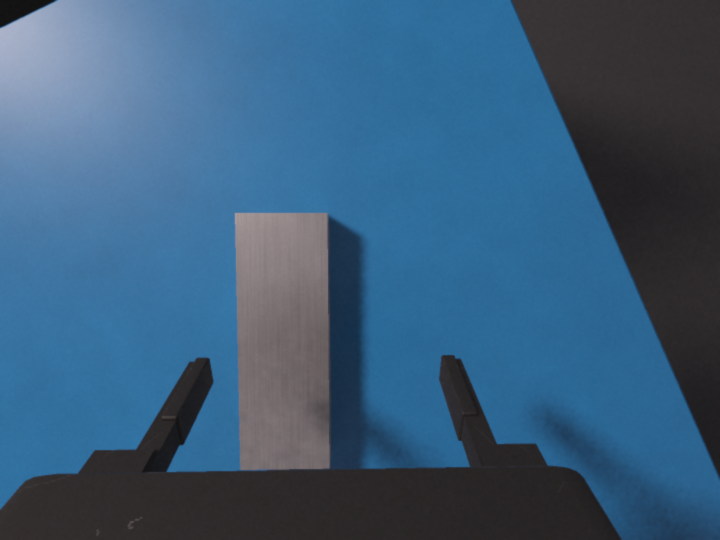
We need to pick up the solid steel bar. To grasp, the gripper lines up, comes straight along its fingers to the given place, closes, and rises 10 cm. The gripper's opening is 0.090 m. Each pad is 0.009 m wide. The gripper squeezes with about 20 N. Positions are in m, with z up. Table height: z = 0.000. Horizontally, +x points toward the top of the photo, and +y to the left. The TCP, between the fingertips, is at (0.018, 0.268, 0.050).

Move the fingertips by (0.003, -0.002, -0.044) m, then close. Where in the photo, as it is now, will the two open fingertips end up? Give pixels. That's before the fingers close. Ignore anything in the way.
(245, 336) and (424, 335)

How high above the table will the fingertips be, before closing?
0.007 m

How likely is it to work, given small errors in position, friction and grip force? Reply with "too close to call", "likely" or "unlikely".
too close to call
